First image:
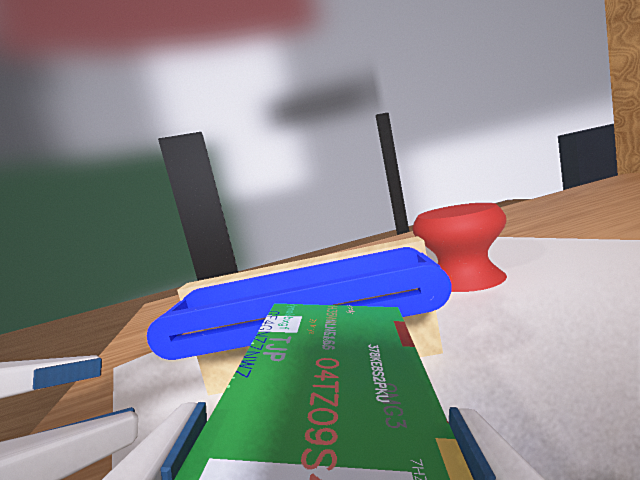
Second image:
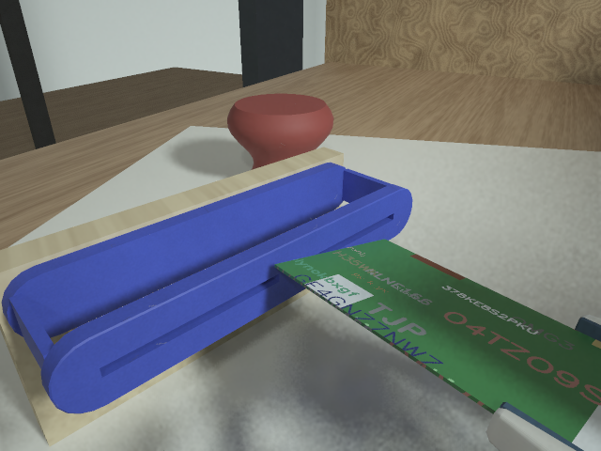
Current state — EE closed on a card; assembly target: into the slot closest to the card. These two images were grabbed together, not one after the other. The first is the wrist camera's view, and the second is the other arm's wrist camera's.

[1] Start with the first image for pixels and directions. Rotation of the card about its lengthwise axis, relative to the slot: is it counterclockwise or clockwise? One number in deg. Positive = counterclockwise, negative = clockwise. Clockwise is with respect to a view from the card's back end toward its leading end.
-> -12

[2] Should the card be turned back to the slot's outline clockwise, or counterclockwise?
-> counterclockwise

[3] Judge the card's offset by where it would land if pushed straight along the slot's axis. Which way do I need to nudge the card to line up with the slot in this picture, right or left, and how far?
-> Right, 10.2 mm

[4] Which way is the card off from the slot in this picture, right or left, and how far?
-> Left, 10.2 mm

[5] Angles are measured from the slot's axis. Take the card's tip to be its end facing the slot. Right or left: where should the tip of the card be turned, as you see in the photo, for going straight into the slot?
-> left

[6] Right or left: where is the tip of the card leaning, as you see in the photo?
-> right

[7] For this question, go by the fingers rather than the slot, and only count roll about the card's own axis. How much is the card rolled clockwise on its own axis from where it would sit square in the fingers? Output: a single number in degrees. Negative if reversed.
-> 0
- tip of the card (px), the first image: [335, 306]
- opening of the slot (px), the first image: [358, 302]
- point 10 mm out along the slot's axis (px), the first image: [360, 311]
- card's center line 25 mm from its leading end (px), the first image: [333, 332]
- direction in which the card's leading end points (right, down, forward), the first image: [0.07, -0.15, 0.99]
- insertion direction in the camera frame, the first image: [0.03, -0.15, 0.99]
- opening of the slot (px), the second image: [347, 241]
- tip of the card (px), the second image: [335, 251]
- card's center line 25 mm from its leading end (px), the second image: [395, 283]
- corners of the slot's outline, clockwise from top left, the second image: [289, 268], [393, 213], [393, 220], [289, 276]
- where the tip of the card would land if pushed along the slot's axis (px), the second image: [328, 247]
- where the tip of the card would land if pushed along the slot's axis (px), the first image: [335, 303]

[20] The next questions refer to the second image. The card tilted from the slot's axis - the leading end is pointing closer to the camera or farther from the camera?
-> farther

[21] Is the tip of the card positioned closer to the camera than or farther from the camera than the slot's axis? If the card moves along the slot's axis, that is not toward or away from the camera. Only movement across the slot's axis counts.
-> closer

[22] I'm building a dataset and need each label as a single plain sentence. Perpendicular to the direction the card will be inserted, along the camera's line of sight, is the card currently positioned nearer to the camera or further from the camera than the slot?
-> It is positioned nearer to the camera.
